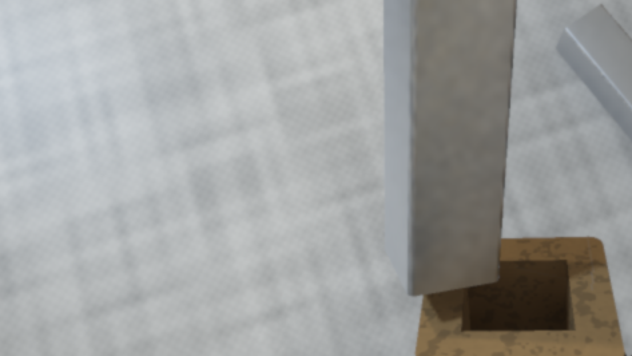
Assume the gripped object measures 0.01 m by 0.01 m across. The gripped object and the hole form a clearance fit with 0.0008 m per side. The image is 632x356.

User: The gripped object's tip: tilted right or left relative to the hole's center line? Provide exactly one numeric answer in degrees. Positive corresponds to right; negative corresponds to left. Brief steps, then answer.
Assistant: Tip at (440, 263)
20 mm back along its center line: (445, 87)
If it were straight, that would be at (424, 94)
The difference has a component of 20.7 px right
At about 10.4 px/mm, that's 20.7 / 10.4 = 2.0 mm
Its rear end leans asin(2.0 / 20) = 6° that way, so its tip points left
So: -6

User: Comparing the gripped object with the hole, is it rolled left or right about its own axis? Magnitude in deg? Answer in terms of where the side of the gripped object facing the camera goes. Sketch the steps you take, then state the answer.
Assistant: Across its tip, its midline runs from (395, 270) to (483, 256)
Matched to the hole, that would run from (393, 260) to (486, 265)
So it's rolled about 23° right
So: Right, 23°

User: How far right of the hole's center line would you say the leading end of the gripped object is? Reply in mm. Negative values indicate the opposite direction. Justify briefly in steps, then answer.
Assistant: Tip at (440, 263), hole at (516, 293)
Gap along the axis ≈ 4.1 mm
Pushed straight in, it lands at (442, 293)
Its miss has a component of 73.8 px left
Scale that way ≈ 9.12 px/mm
Offset = 73.8 / 9.12 = 8.1 mm
So: -8.1

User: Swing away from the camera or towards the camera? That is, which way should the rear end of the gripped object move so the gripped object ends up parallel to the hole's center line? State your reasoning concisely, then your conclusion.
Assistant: If it were straight, the gripped object would be seen about 53° from end-on
It's seen about 57° from end-on
Its rear end leans 57 - 53 = 4° away from the camera, so its tip points towards the camera
So: Towards

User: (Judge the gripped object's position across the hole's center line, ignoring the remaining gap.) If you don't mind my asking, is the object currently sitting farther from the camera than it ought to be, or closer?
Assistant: farther

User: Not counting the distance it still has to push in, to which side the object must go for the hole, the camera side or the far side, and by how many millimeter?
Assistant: To the camera side, 0.8 mm.
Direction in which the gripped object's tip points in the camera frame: [-0.03, 0.91, 0.41]
